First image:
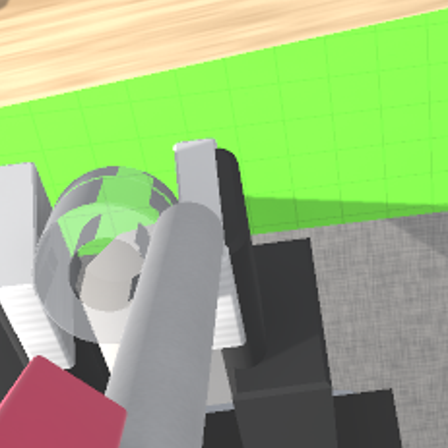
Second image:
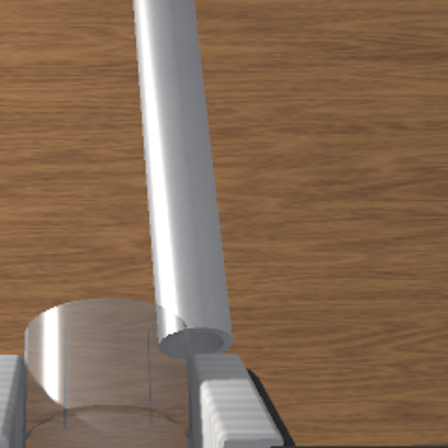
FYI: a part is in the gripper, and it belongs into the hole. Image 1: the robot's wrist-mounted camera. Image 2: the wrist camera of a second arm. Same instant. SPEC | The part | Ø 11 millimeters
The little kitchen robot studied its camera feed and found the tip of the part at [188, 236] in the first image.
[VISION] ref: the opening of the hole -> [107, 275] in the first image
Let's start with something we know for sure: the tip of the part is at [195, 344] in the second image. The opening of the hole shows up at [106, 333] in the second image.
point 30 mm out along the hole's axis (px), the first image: [90, 347]
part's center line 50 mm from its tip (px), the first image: [165, 350]
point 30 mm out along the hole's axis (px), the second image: [104, 161]
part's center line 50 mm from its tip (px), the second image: [171, 83]
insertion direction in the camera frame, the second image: [0.01, 0.90, -0.43]
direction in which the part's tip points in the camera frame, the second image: [0.04, 0.89, -0.46]
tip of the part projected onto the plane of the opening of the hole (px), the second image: [195, 346]
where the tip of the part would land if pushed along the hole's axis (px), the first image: [188, 235]

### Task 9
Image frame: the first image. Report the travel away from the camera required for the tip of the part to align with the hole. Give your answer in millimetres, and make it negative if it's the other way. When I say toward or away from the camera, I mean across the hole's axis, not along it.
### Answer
+8.4

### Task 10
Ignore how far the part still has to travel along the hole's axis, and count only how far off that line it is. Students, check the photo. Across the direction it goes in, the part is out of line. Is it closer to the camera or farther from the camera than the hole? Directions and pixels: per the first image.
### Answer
Closer

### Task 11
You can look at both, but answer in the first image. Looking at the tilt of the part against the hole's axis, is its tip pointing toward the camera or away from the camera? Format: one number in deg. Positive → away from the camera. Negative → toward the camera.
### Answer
+1

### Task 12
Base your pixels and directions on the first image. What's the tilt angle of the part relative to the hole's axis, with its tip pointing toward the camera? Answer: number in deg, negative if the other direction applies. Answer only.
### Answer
-1

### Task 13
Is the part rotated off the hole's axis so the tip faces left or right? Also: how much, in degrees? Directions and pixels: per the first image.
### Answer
right, 2°

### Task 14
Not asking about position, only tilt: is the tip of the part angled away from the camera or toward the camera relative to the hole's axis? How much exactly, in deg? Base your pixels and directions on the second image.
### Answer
toward, 1°
